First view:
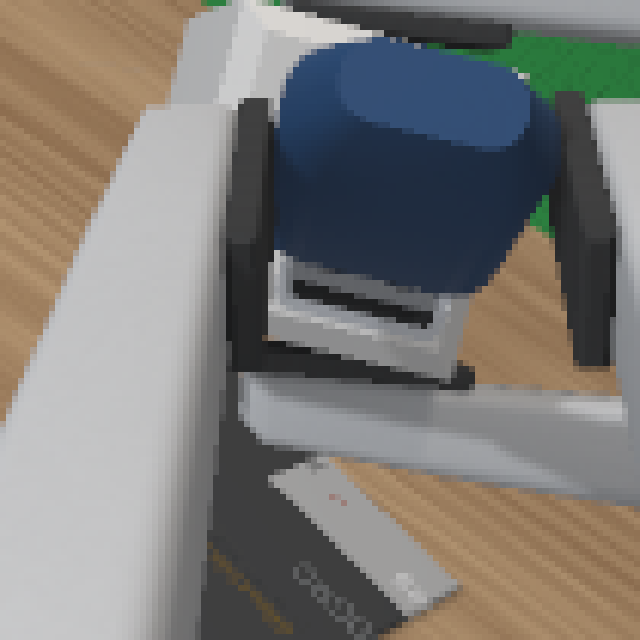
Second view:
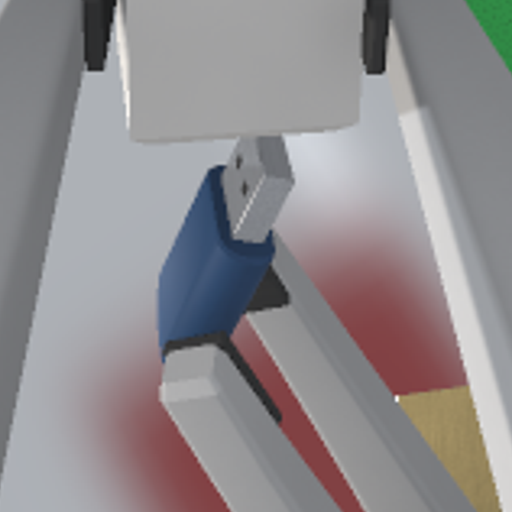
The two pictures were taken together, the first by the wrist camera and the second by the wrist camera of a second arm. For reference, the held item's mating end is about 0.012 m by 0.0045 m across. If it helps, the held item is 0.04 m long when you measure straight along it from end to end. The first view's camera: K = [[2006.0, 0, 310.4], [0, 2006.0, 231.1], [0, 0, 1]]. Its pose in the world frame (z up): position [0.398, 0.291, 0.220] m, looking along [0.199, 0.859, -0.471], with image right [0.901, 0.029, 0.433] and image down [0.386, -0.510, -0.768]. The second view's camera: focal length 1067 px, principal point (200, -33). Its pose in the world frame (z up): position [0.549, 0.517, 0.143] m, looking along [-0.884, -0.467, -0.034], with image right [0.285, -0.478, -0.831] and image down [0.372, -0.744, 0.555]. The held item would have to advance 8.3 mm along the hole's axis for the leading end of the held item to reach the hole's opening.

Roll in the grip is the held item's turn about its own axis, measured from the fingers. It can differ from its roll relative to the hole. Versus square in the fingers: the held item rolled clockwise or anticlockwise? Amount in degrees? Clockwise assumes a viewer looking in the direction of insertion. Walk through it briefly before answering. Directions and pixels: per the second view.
Across its leading end, its midline runs from (256, 144) to (287, 150)
Square in the fingers, that would run from (256, 142) to (288, 152)
So it's rolled about 13° clockwise
Answer: clockwise, 13 degrees
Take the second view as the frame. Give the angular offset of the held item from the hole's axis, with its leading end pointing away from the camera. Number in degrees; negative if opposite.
-6
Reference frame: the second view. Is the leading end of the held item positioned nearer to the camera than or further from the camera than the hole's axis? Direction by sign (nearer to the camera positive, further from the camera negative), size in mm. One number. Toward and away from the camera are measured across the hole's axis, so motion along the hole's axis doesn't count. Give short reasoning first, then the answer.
The second view: leading end at (272, 147), hole at (287, 101)
The first view: leading end at (364, 269), hole at (366, 282)
Let g be the gap along the axis, d the offset away from the second view's camera, and s the offset to the right in the second view
s ≈ -1.7 mm
In the second view it looks 6.1 mm out along the axis: 0.86 g - 0.51 d = 6.1
In the first view it looks -0.5 mm out along the axis: 0.22 g - 0.91 d + 0.35 s = -0.5
Solving: g = 8.2 mm, d = 1.9 mm
Answer: -1.9
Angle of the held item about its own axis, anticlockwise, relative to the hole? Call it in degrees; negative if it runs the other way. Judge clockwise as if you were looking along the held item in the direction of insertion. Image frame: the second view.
-1
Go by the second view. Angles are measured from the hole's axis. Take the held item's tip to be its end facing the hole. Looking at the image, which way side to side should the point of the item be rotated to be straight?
Left
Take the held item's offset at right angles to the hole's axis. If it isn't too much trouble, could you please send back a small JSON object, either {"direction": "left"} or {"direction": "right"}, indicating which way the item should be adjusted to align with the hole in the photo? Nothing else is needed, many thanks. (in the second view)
{"direction": "right"}
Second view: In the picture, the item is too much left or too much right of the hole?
Too much left
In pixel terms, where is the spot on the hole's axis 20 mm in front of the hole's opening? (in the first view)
(419, 305)
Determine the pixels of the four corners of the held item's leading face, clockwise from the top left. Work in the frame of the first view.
(298, 226), (442, 261), (431, 313), (285, 278)
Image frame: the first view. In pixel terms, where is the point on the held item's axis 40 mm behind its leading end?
(434, 94)
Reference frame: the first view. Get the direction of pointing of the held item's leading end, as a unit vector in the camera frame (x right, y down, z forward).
[-0.08, 0.29, 0.95]
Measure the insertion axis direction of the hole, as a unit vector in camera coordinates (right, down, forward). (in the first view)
[-0.17, -0.06, 0.98]
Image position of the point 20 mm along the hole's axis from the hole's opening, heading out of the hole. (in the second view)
(282, 228)
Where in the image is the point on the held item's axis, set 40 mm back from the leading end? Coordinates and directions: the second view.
(176, 337)
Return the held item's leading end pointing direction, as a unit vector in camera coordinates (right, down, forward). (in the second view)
[0.33, -0.81, -0.49]
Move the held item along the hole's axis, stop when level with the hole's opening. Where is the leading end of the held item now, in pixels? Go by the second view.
(274, 93)
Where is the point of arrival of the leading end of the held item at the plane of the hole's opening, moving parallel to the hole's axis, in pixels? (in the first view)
(345, 262)
